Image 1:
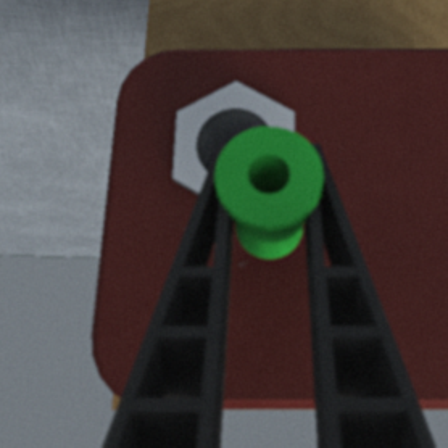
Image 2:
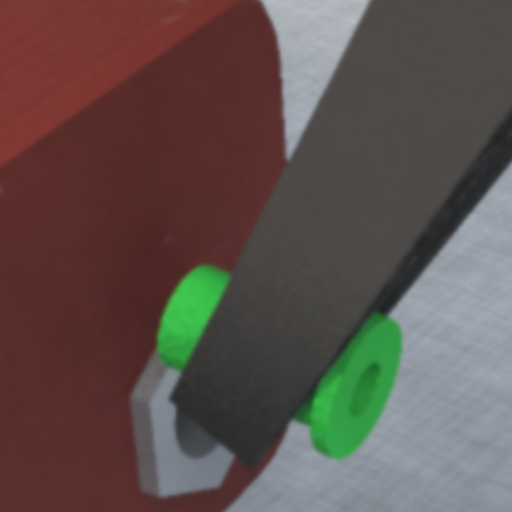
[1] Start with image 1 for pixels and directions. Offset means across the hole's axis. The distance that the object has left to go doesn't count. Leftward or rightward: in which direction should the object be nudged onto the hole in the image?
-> Leftward
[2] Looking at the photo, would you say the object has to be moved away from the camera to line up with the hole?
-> Yes
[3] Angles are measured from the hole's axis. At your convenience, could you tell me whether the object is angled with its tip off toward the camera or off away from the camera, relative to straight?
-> Toward
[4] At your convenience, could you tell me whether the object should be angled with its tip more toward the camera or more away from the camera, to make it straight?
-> Away
